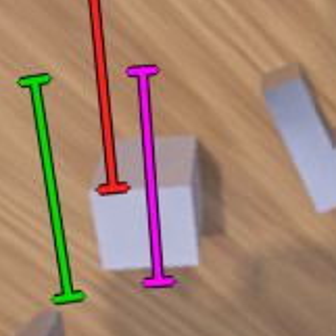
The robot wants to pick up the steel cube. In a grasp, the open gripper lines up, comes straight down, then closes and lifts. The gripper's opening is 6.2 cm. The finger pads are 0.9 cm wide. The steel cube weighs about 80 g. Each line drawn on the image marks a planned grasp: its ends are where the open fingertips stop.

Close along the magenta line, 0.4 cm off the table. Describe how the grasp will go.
It's held firmly, and lifts cleanly.
